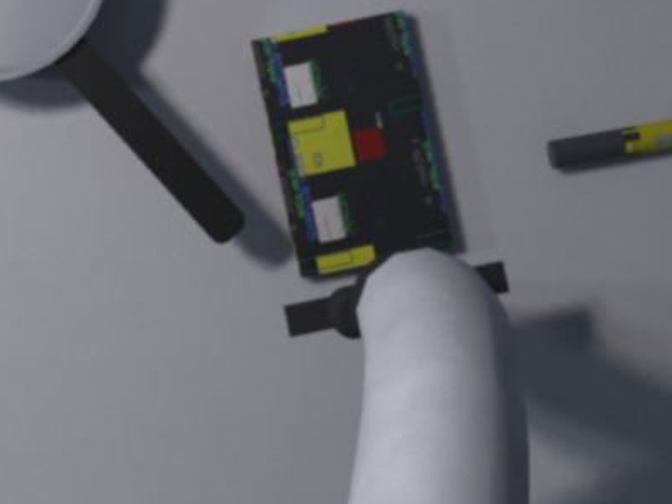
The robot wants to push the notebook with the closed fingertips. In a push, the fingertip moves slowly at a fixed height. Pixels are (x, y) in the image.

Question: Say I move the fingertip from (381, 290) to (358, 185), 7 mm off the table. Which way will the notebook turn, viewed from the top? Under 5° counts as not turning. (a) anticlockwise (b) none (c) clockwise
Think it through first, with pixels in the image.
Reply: In the image, it goes mostly up.
The center of mass is at (351, 143).
The push's line passes through the center of mass.
Pushing up, through the center of mass, slides it with almost no turn.
Answer: b
